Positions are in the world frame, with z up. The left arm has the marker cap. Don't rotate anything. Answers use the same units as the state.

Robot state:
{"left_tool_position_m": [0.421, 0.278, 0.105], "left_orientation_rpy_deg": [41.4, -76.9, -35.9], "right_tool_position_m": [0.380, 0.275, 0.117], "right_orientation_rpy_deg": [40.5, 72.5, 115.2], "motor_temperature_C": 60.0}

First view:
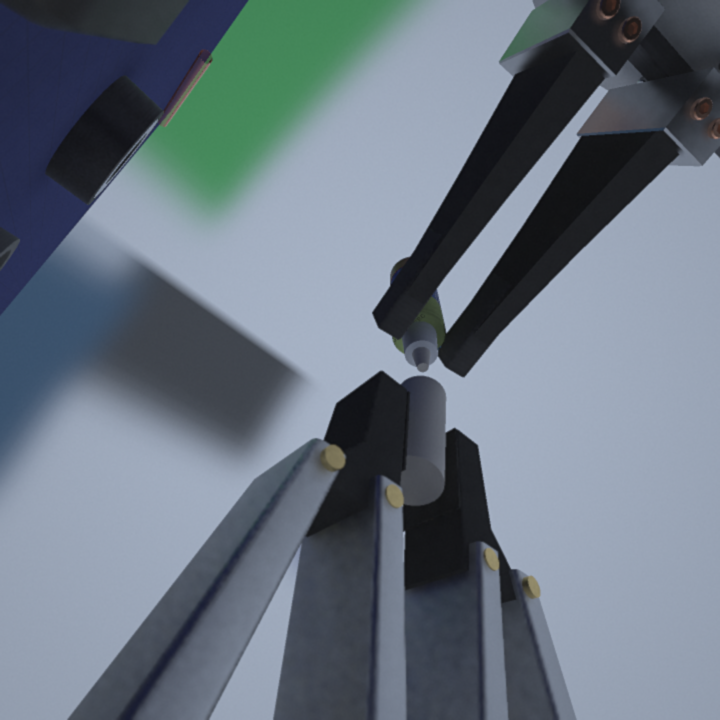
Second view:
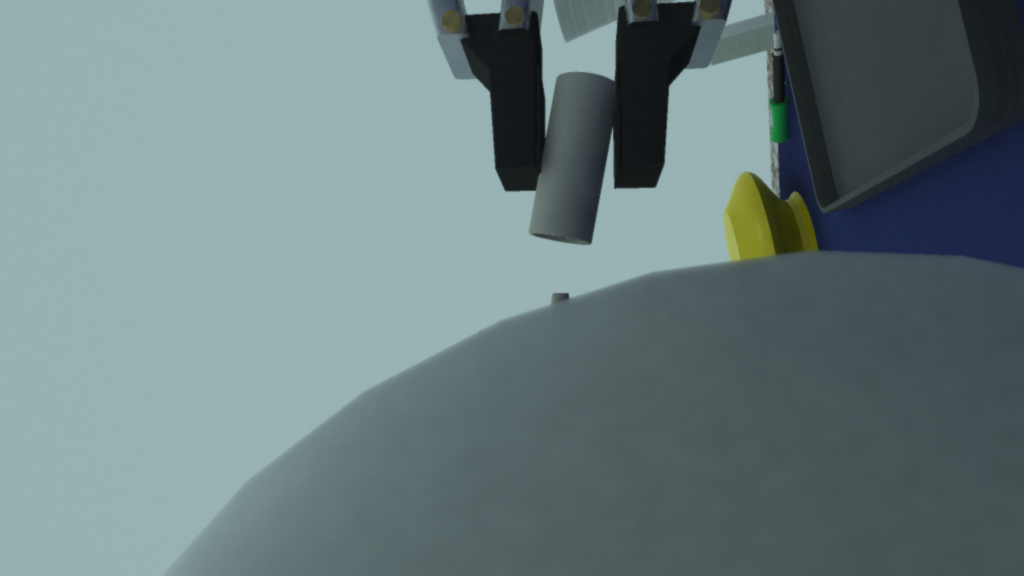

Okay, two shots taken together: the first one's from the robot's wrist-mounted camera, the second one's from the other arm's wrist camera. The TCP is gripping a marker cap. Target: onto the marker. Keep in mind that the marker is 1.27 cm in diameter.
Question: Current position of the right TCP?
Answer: [0.380, 0.275, 0.117]
